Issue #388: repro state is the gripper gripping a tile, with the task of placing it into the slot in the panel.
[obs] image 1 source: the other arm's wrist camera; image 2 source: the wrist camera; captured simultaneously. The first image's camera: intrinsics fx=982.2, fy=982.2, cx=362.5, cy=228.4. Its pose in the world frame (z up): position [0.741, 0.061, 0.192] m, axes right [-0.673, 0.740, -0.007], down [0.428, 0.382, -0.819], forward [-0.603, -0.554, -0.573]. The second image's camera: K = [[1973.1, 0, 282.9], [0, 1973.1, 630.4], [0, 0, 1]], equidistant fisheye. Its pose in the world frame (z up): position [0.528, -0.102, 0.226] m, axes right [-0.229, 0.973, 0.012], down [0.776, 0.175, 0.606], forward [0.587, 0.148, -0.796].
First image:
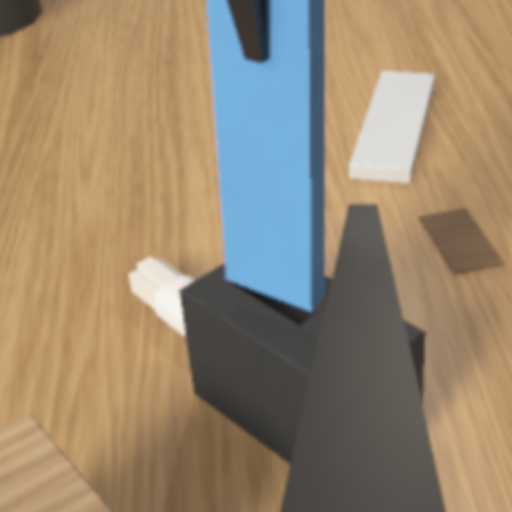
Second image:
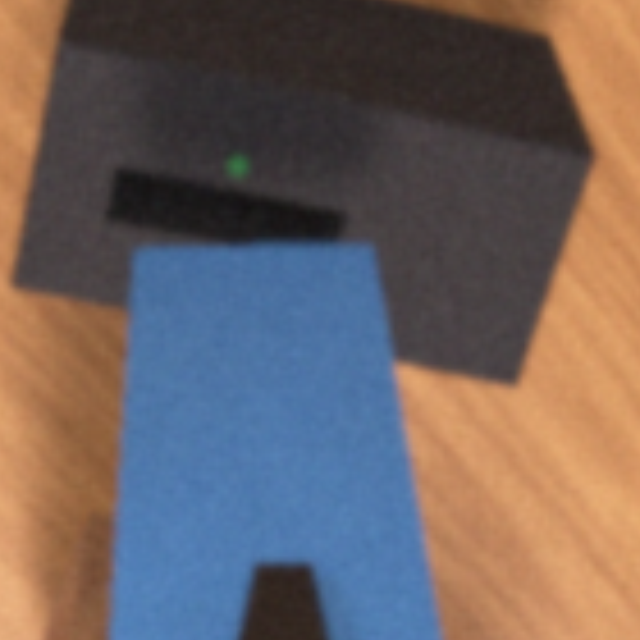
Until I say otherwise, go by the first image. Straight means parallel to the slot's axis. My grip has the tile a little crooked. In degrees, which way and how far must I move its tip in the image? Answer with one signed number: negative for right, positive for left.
-2°
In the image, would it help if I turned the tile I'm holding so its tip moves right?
Yes
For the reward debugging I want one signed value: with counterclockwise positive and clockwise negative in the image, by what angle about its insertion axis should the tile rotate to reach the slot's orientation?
-13°
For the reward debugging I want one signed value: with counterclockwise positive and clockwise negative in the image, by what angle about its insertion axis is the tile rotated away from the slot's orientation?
13°
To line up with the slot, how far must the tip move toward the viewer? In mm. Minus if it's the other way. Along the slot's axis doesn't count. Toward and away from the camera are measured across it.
-4
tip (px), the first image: (274, 288)
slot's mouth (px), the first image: (273, 298)
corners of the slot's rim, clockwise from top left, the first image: (231, 283), (250, 272), (318, 313), (299, 326)
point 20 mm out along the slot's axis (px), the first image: (268, 232)
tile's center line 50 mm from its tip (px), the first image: (268, 104)
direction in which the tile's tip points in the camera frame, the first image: [-0.02, 0.82, 0.57]
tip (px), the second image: (253, 271)
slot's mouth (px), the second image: (225, 216)
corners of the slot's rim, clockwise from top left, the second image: (115, 165), (347, 212), (332, 266), (104, 220)
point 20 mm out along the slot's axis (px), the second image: (223, 304)
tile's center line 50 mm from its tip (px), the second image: (268, 539)
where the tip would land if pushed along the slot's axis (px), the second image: (253, 244)
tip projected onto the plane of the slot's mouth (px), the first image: (276, 309)
